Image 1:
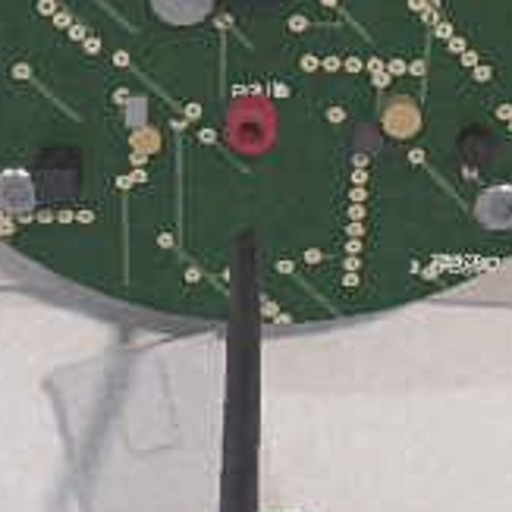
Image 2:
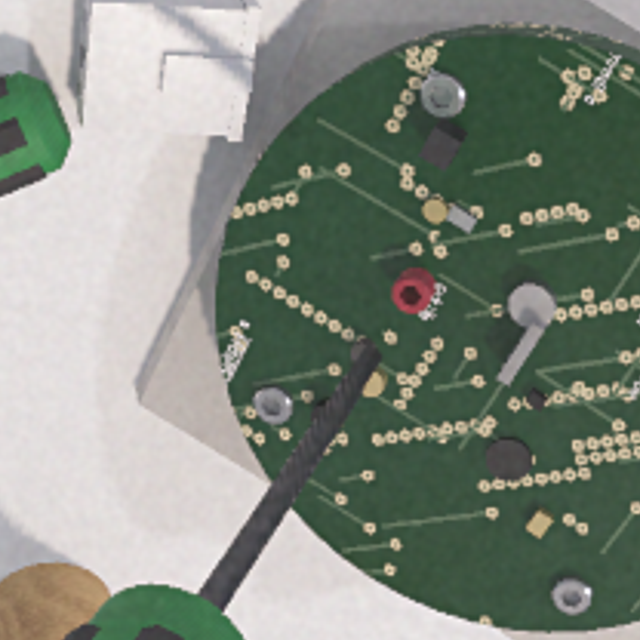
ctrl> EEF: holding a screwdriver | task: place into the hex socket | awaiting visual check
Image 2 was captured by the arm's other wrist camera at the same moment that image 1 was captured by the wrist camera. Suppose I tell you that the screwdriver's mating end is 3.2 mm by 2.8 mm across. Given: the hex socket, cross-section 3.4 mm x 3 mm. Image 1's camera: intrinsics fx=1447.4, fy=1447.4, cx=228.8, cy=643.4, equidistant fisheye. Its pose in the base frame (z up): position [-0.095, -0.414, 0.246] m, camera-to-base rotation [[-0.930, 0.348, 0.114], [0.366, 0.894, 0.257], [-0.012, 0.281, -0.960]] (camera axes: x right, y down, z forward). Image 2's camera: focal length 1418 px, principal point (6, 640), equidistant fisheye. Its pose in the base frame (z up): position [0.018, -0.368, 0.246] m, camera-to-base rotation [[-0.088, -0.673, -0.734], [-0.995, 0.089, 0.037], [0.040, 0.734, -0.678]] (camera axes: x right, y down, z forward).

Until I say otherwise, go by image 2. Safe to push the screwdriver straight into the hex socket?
Yes. It's lined up and straight, so slide it straight in.
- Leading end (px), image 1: (247, 239)
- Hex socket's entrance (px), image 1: (250, 133)
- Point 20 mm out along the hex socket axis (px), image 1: (247, 220)
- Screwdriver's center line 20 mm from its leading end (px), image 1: (243, 353)
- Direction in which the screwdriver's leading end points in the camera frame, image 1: [0.03, -0.73, 0.68]
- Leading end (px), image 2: (371, 355)
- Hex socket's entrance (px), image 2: (410, 296)
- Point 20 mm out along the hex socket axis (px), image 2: (378, 345)
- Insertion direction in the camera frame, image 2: [0.45, -0.54, 0.71]
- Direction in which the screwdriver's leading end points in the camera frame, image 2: [0.45, -0.54, 0.71]
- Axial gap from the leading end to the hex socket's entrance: 24 mm
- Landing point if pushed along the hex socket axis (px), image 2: (410, 296)
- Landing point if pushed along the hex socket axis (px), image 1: (250, 133)
